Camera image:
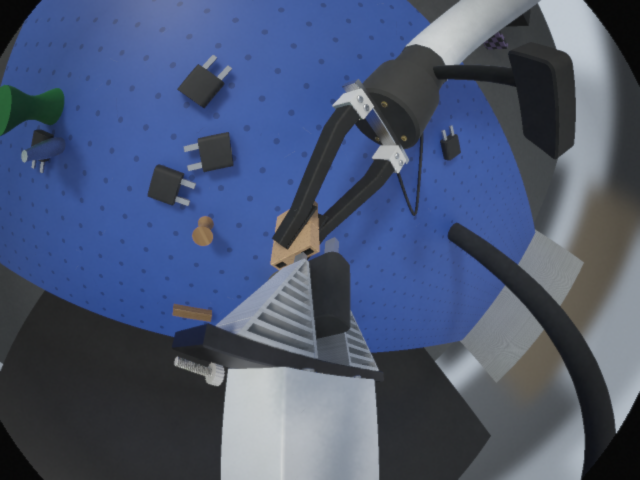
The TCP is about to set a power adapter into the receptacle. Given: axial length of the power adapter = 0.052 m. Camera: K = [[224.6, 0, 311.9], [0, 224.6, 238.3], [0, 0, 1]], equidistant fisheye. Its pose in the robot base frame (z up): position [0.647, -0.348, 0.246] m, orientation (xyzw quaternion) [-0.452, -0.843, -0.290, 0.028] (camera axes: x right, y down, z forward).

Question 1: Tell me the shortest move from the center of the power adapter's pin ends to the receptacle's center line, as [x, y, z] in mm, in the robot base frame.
[16.7, -2.1, -7.8]
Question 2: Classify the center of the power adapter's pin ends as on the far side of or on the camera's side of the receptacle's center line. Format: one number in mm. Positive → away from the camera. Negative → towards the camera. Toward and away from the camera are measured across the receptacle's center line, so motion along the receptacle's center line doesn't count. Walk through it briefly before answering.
Tip at x=316, y=248, receptacle at x=293, y=258
Gap along the axis ≈ 2.0 mm
Pushed straight in, it lands at x=316, y=245
Its miss has a component of 13.6 px towards the camera
Scale that way ≈ 1.05 px/mm
Offset = 13.6 / 1.05 = 13.0 mm
Answer: -13.0
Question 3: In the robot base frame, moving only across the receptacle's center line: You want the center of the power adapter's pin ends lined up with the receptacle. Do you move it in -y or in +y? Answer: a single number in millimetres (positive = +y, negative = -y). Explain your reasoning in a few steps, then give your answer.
Move right ≈ -13.3 mm, along [-0.56, 0.77, 0.29]
Move away from the camera ≈ 12.9 mm, along [0.71, 0.63, -0.31]
y: -13.3 × 0.77 + 12.9 × 0.63 = -2.1 mm
Answer: -2.1
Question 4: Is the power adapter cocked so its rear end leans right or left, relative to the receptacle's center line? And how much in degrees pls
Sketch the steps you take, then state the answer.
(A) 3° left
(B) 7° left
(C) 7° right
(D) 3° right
Tip at x=316, y=248
20 mm back along its center line: x=312, y=274
If it were straight, that would be at x=316, y=277
The difference has a component of 4.4 px left
At about 1.93 px/mm, that's 4.4 / 1.93 = 2.3 mm
Its rear end leans asin(2.3 / 20) = 7° that way, so its tip points right
Answer: B
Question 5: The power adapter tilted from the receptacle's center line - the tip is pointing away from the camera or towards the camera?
away
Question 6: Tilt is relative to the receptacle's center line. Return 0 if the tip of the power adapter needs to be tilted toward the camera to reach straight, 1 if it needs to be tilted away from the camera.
0
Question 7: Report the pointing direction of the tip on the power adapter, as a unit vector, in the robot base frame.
[-0.41, 0.19, -0.89]
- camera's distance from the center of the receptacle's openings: 14.1 cm
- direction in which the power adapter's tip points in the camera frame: [0.10, -0.65, 0.75]
